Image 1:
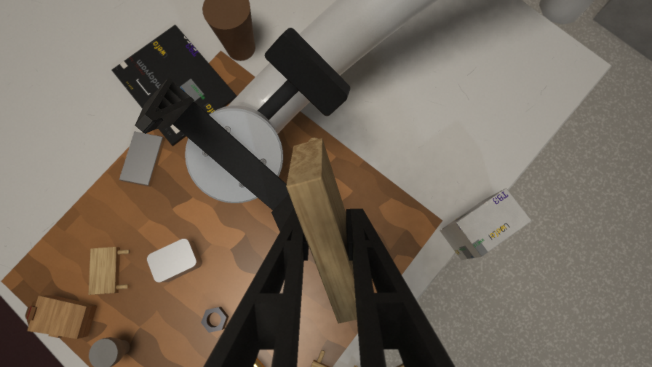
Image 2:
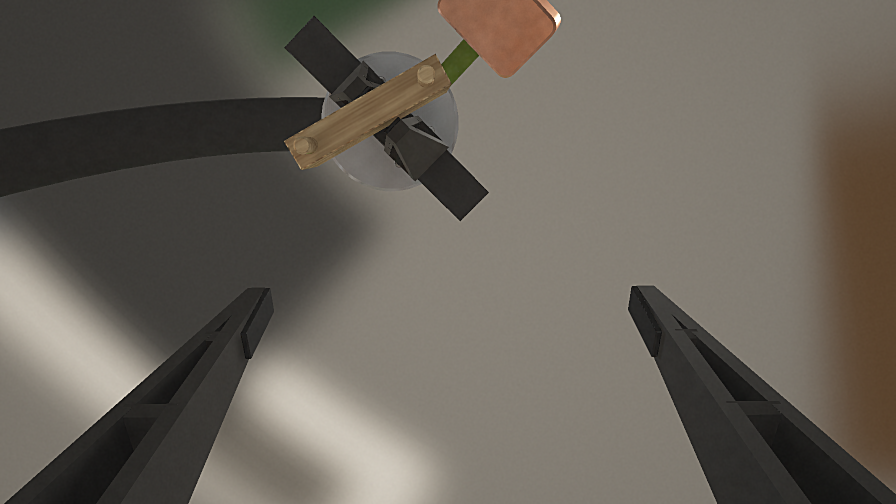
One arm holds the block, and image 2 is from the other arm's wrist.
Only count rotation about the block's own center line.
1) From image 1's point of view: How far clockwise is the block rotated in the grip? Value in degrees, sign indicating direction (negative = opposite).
-16

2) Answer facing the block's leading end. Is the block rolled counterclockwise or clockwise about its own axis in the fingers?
clockwise

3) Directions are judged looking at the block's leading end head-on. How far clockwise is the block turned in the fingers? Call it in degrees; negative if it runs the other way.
+16

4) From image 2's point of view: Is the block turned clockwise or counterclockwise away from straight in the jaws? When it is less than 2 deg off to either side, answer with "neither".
clockwise
